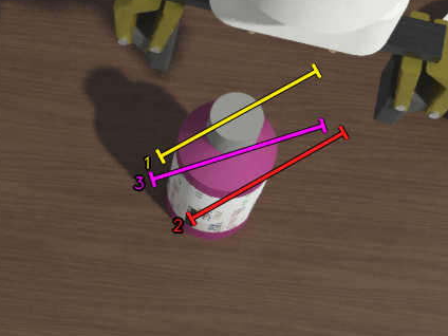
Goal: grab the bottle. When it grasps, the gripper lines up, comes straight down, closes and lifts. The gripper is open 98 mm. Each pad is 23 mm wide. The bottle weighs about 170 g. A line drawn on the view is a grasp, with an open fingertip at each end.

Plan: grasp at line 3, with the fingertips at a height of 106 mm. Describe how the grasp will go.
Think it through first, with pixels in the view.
Open fingertips: (152, 179) and (323, 125)
Way in: clear.
The fingers overlap it by 20 mm from their tips.
Width at the pads: 27 mm
Once gripped, the pads press on it head-on.
Weight: about 170 g
Center of mass: (219, 167), 7 mm horizontally from the middle of where it's gripped
The pads can hold that.
Answer: It's held firmly, and lifts cleanly.
